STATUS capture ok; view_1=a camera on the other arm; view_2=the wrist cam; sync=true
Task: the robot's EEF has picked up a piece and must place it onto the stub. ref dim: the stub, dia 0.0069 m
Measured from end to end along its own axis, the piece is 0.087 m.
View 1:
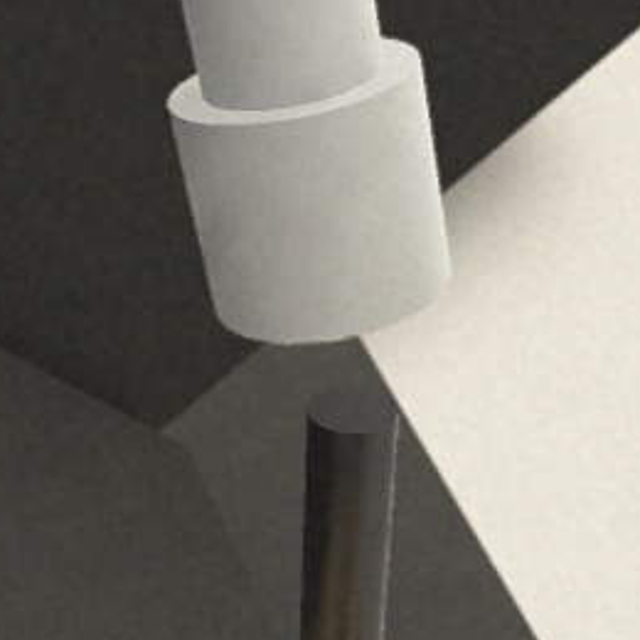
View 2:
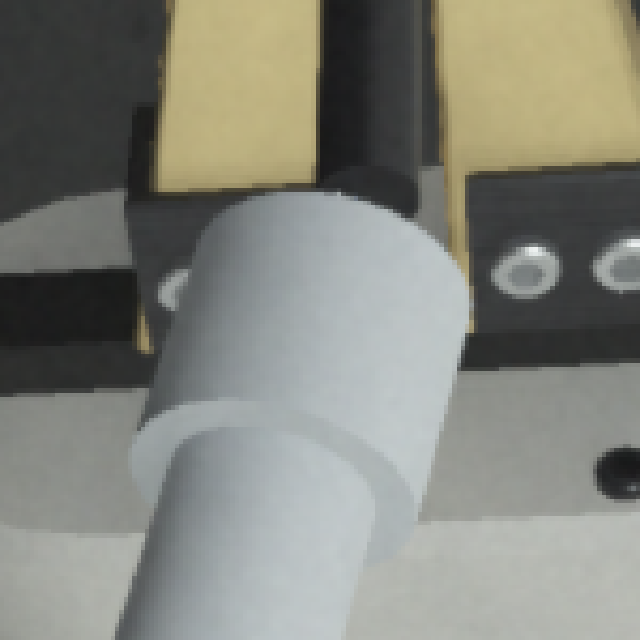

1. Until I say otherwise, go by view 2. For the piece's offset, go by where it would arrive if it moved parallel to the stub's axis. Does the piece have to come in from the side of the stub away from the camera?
No
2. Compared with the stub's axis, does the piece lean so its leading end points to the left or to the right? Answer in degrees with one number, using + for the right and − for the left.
12
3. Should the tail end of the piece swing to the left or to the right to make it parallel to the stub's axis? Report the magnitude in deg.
12 degrees right
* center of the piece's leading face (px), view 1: (333, 290)
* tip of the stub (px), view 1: (352, 409)
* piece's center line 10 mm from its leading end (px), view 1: (308, 161)
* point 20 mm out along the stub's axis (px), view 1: (365, 158)
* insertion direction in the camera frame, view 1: [-0.03, 0.84, 0.54]
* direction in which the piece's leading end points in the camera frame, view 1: [0.18, 0.85, 0.50]
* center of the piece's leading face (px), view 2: (332, 283)
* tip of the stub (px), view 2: (367, 200)
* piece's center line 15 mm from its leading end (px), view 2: (275, 476)
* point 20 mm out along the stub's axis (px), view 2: (364, 455)
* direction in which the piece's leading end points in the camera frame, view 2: [0.28, -0.84, 0.47]
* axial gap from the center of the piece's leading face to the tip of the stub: 8.6 mm
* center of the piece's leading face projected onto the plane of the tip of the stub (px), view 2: (334, 176)
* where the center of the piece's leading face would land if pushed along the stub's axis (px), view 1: (329, 391)
